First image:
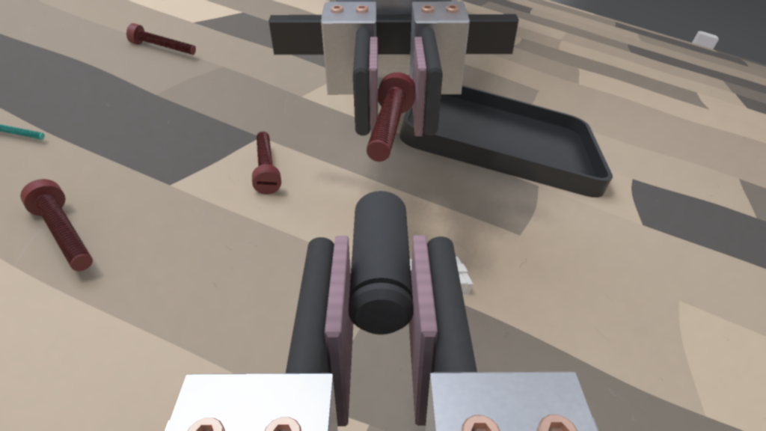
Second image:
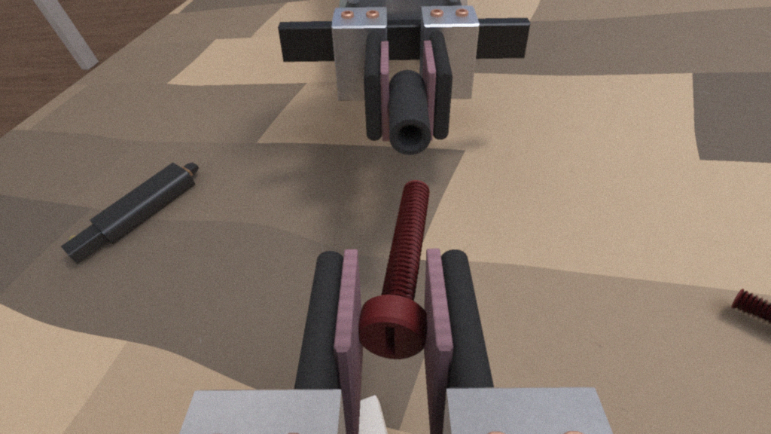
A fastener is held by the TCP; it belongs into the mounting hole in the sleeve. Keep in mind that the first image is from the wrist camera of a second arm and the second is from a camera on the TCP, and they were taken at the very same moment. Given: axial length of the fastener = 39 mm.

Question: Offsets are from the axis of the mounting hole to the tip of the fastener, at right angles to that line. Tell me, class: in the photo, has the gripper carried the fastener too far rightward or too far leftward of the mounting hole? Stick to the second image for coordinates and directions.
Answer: It has carried it too far rightward.
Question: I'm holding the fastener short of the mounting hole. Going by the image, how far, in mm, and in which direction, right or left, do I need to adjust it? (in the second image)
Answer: 1 mm, left
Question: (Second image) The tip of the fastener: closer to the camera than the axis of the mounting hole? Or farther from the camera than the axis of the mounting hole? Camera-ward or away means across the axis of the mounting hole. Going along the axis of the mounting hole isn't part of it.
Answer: closer
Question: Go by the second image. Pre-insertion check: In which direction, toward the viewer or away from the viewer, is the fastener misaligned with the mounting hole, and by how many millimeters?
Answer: Toward the viewer, 1 mm
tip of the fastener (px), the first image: (377, 151)
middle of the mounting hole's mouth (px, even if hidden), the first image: (380, 212)
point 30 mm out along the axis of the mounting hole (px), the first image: (380, 142)
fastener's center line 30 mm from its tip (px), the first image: (394, 101)
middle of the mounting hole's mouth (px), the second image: (410, 137)
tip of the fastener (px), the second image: (416, 190)
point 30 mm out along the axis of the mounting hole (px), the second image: (415, 216)
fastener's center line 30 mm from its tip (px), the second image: (397, 298)
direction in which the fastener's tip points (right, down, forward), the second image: [0.15, -0.66, 0.73]
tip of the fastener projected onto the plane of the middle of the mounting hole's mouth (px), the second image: (412, 133)
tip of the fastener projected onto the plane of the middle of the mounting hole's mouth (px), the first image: (377, 207)
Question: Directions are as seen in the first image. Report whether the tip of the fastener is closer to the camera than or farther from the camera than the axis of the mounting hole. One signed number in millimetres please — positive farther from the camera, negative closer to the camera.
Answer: -1
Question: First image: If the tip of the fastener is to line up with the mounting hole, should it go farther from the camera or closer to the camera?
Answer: farther
